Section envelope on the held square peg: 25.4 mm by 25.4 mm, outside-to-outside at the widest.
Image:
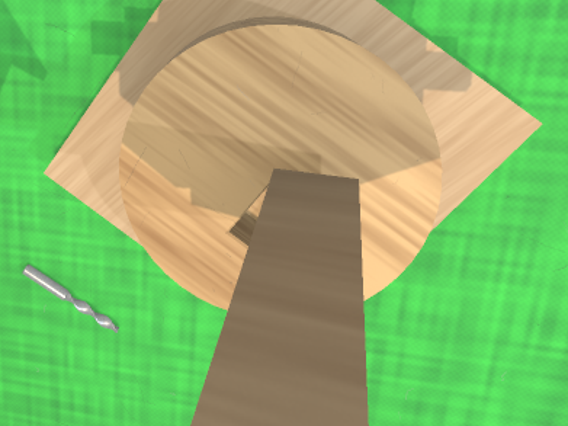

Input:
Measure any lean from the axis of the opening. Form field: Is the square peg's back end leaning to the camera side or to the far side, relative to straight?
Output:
The back end leans 1.9° to the far side.
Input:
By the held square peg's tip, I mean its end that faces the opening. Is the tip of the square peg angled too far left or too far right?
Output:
Too far right
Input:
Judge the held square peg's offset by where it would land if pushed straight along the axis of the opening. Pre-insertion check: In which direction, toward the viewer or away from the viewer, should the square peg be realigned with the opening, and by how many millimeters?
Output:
Away from the viewer, 10.5 mm
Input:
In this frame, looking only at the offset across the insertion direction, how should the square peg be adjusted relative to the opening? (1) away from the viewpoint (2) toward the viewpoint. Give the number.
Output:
1
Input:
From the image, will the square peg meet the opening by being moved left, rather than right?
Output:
Yes
